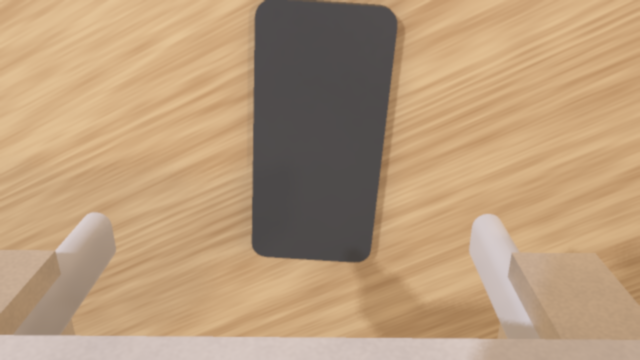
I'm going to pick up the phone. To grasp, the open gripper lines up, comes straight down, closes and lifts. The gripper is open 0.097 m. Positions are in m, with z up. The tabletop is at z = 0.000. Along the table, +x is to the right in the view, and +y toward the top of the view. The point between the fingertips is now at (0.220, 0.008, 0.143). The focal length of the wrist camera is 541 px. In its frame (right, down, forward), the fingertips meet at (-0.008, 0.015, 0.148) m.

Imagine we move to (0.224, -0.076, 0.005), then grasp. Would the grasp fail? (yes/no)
no

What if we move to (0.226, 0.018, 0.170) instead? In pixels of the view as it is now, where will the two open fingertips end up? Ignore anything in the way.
(91, 258) and (531, 261)

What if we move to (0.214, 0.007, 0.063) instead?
(172, 138) and (408, 138)
